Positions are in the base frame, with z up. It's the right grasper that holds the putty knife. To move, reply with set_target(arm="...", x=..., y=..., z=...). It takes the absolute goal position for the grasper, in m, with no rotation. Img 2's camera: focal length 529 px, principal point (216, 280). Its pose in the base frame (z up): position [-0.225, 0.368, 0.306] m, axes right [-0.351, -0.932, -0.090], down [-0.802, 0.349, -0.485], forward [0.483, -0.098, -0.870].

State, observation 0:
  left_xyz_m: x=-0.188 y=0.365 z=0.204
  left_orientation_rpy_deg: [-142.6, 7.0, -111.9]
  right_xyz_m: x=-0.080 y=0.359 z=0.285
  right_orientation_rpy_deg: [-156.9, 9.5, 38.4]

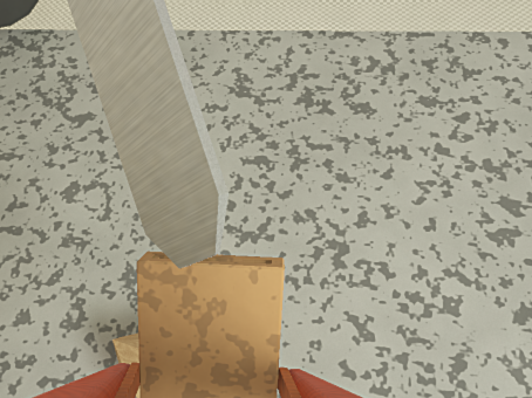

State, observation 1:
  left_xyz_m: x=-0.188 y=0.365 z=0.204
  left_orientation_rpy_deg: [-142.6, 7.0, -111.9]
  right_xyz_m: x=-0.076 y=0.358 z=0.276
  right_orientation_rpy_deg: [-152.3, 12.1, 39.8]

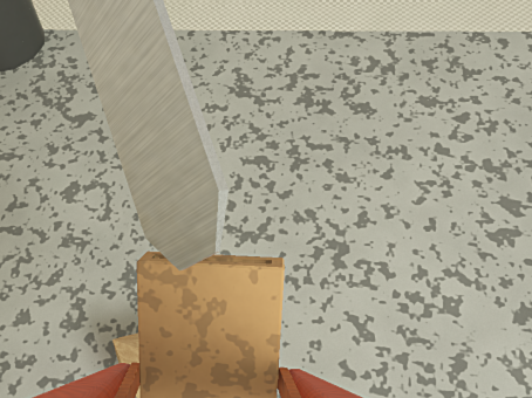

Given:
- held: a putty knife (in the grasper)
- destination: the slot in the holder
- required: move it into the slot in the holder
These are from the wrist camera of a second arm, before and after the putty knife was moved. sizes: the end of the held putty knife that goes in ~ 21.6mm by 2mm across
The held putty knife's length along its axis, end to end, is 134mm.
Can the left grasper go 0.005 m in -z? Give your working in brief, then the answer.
Now at x=-0.188 y=0.365 z=0.204
Move by x=0.000 y=0.000 z=-0.005
x: -0.188 + 0.000 = -0.188
y: 0.365 + 0.000 = 0.365
z: 0.204 - 0.005 = 0.199
Answer: set_target(arm="left", x=-0.188, y=0.365, z=0.199)
